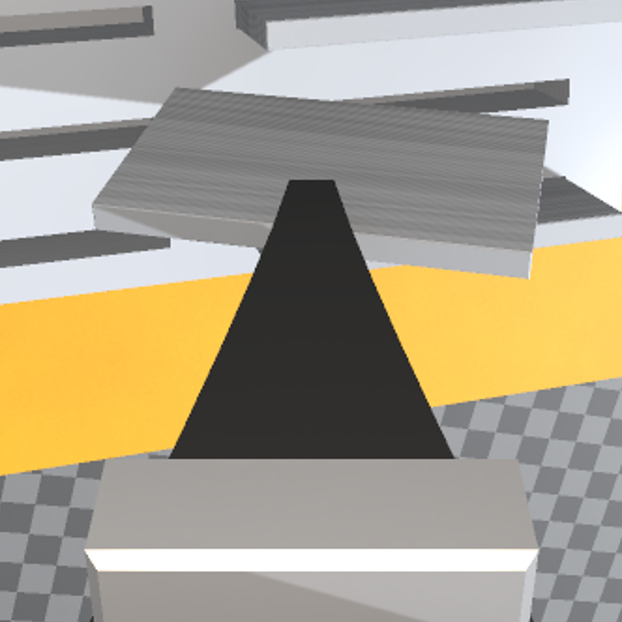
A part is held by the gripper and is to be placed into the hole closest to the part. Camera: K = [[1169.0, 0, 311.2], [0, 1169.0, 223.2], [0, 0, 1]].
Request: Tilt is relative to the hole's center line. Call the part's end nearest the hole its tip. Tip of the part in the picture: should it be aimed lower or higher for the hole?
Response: lower

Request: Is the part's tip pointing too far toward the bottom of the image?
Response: No

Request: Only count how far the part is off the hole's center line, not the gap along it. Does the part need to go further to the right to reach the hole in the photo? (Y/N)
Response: Y

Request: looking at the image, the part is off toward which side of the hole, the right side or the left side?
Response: the left side

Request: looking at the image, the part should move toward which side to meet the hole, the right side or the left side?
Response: the right side

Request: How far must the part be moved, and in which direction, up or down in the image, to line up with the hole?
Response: 3.0 mm down

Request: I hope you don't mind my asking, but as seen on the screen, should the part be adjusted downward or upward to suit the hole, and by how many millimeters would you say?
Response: Downward, 3.0 mm

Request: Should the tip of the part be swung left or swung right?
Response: It should be swung left.

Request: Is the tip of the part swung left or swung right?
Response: It's swung right.

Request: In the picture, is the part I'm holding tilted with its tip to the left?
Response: No
